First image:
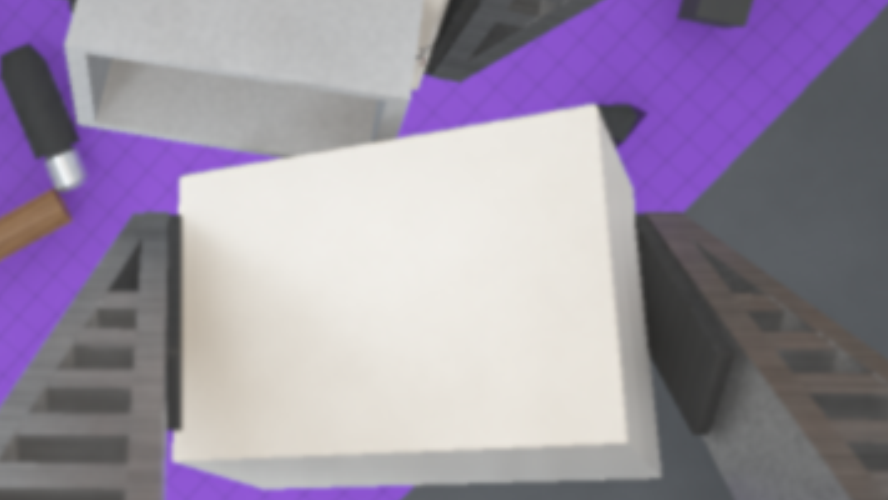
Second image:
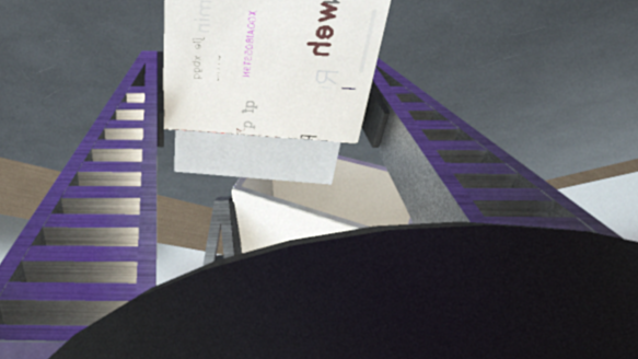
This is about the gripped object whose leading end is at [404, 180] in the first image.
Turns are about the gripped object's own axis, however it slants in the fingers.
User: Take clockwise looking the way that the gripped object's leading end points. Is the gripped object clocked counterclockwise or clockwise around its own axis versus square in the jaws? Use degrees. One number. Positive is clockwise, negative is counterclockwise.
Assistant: -27
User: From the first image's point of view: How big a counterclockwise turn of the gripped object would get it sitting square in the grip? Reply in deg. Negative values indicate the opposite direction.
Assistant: -27
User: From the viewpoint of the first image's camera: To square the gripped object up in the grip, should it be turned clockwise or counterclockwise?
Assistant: Clockwise
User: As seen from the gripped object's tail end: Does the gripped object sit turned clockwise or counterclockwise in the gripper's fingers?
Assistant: Counterclockwise
